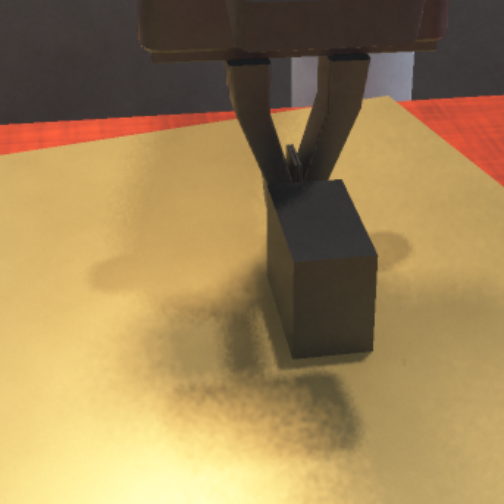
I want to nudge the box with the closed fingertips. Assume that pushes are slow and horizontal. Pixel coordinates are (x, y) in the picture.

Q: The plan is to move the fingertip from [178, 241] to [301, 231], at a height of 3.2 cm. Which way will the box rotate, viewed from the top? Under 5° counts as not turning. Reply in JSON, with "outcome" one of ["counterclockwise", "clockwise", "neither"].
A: {"outcome": "clockwise"}
